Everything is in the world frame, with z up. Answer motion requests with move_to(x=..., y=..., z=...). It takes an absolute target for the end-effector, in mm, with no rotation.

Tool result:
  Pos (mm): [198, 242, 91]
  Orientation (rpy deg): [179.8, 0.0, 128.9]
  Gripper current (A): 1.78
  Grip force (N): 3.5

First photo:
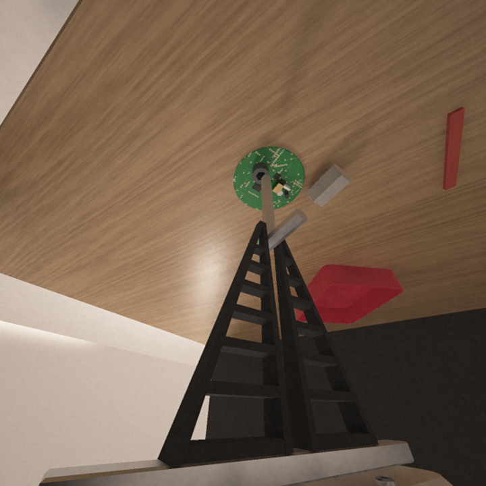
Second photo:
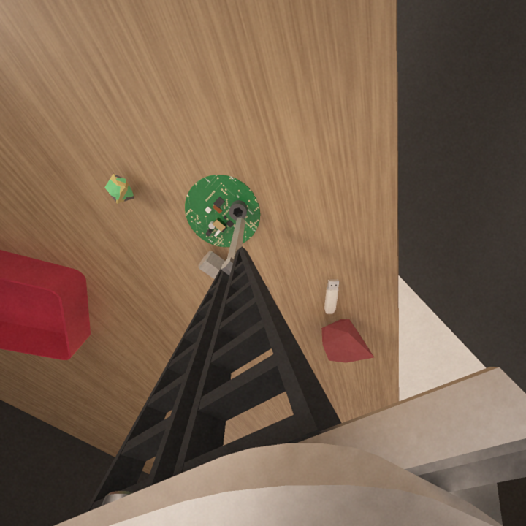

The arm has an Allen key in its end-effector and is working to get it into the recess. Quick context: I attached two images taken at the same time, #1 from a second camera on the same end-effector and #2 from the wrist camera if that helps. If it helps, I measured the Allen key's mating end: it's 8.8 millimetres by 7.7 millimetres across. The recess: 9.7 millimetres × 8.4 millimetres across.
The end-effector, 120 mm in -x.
move_to(x=78, y=242, z=91)
